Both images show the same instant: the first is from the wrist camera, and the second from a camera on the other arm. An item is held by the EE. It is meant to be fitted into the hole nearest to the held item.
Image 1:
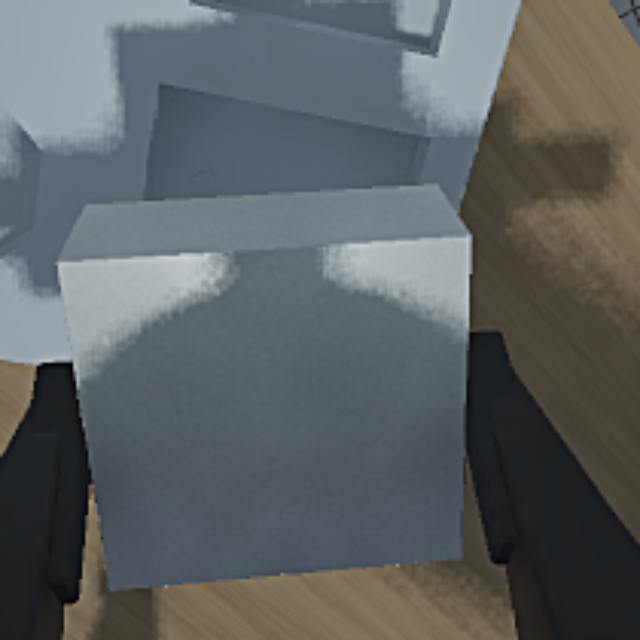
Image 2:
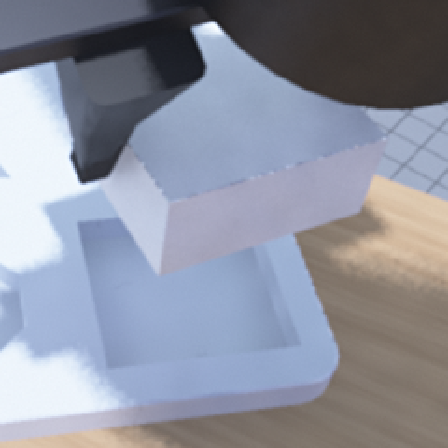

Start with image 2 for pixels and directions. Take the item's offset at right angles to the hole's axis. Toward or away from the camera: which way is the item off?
Toward the camera

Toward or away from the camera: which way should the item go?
Away from the camera

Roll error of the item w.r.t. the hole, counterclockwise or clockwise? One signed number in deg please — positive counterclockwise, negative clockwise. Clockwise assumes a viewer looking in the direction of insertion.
14

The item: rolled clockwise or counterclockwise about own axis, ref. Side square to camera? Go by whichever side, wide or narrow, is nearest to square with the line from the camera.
counterclockwise
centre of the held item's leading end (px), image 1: (274, 349)
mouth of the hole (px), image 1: (271, 236)
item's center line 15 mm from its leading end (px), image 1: (277, 402)
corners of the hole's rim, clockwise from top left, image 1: (158, 83), (431, 137), (367, 367), (121, 329)
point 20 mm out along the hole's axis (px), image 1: (273, 282)
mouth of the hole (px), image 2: (183, 280)
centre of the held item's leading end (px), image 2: (207, 171)
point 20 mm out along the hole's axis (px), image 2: (193, 229)
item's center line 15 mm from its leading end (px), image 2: (217, 116)
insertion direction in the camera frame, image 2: [-0.01, 0.54, 0.84]
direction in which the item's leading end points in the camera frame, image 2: [-0.01, 0.57, 0.82]
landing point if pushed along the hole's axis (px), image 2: (184, 284)
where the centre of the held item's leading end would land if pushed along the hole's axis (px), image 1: (270, 242)

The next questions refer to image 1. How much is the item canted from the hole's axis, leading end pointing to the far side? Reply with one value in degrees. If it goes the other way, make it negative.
2

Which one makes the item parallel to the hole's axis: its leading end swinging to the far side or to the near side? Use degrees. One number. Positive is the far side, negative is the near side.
-2

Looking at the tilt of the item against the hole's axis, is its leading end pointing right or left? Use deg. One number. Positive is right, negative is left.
-1
